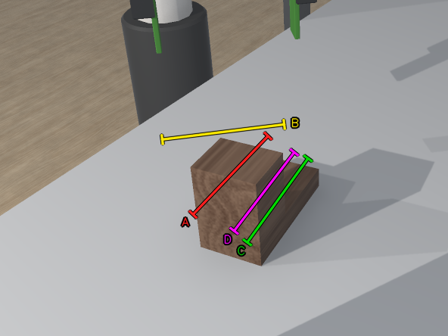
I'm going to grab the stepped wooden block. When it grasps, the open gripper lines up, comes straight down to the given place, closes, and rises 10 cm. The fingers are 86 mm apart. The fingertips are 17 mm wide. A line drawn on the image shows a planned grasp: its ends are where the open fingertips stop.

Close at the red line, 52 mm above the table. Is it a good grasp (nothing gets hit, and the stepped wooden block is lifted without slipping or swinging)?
Yes
